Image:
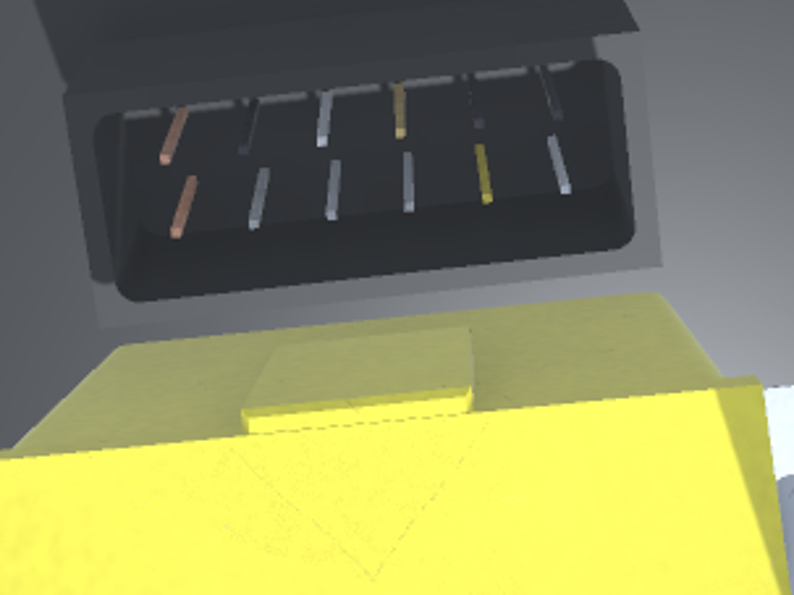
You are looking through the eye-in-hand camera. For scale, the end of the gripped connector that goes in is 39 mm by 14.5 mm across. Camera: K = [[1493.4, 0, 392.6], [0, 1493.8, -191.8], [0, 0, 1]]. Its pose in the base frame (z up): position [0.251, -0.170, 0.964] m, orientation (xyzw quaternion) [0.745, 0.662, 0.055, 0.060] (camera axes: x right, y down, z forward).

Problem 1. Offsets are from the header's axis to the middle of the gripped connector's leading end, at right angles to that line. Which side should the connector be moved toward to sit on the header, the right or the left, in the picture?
left
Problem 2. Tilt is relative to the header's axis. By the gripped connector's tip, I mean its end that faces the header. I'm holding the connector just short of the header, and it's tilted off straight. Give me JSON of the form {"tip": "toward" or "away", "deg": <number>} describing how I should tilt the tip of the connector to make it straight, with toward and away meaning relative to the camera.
{"tip": "toward", "deg": 17}
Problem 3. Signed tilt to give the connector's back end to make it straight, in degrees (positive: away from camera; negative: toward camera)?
+17°
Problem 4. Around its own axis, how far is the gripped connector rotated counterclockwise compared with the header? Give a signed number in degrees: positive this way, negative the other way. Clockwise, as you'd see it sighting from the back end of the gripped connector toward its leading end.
0
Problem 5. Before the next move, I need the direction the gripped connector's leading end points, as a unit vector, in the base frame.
[0.30, 0.01, -0.95]
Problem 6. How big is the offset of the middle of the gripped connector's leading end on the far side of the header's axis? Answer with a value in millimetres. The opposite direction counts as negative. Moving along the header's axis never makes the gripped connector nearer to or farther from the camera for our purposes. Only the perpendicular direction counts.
+12.2
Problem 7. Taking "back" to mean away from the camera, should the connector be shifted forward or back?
forward
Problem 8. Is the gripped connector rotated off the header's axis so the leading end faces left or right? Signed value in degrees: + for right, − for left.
+3
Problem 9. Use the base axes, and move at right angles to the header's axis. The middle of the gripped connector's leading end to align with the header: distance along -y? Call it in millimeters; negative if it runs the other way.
+0.9
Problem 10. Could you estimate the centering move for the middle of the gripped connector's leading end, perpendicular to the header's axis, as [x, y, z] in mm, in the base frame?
[-12.5, -0.9, 0.0]
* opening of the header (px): (365, 182)
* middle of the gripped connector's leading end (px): (397, 427)
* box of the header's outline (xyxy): [88, 56, 637, 305]
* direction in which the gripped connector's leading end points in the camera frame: [0.04, 0.14, 0.99]
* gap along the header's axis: 12.4 mm
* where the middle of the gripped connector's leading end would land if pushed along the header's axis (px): (396, 334)
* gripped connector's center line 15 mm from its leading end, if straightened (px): (398, 573)
